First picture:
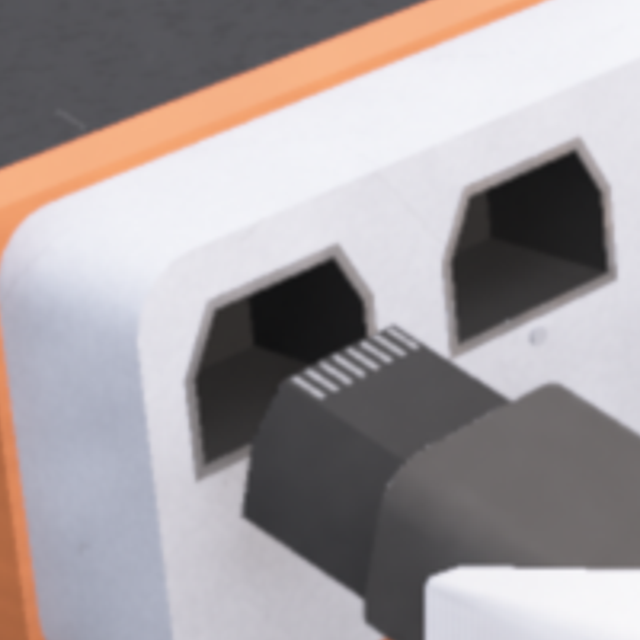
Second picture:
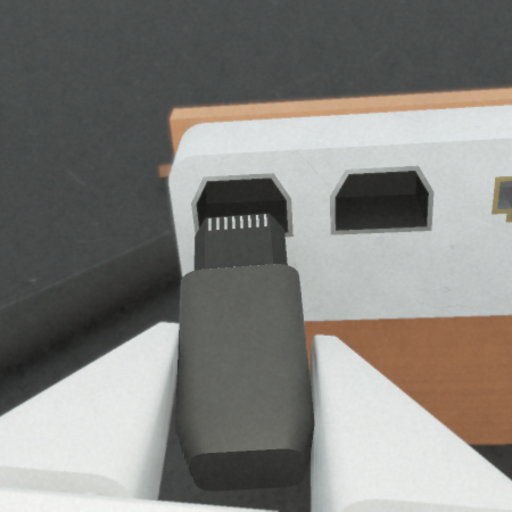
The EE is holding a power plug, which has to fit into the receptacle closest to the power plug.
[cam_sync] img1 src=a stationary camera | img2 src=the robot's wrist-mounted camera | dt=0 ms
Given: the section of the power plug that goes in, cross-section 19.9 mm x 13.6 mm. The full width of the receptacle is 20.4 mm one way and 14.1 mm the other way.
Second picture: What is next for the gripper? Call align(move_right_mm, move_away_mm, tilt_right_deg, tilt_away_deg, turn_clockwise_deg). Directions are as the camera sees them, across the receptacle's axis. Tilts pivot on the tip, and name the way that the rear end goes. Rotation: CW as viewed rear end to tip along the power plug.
align(-0.4, -4.1, -6, -17, 0)
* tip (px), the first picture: (327, 412)
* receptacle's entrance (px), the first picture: (282, 354)
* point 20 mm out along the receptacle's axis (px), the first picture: (439, 406)
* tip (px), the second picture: (239, 236)
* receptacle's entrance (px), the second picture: (241, 207)
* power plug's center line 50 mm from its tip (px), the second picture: (246, 446)
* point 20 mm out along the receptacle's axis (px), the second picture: (236, 254)
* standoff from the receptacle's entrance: 5.7 mm
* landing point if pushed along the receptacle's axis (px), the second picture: (241, 223)
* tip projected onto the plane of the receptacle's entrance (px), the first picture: (283, 397)
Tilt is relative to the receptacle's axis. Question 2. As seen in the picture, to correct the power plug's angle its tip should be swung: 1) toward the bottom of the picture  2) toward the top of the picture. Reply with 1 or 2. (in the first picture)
1
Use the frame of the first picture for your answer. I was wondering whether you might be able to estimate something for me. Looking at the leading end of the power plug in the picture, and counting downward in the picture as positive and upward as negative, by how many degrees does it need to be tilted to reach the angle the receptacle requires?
+13°
